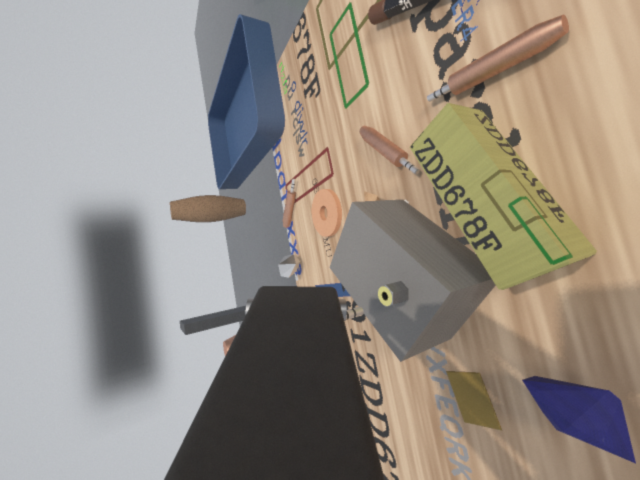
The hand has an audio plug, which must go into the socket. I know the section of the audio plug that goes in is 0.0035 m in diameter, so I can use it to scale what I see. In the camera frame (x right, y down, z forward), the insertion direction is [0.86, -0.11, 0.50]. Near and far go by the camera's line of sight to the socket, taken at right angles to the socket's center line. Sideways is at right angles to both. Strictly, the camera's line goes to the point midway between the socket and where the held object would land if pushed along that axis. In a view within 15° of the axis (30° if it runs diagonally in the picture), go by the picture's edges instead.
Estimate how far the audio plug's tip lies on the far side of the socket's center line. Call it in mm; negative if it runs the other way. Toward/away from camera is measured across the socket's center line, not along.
-0.2
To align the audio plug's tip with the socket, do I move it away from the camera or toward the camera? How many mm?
away, 0.2 mm
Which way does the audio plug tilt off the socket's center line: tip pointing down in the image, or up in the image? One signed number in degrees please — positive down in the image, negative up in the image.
0.0
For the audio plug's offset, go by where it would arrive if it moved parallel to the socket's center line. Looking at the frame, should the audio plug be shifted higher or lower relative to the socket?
Higher
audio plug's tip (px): (361, 310)
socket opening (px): (384, 296)
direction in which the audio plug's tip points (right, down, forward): [0.86, -0.11, 0.50]
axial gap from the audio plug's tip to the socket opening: 14.3 mm
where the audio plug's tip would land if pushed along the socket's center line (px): (387, 302)
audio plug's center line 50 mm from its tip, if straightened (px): (238, 347)
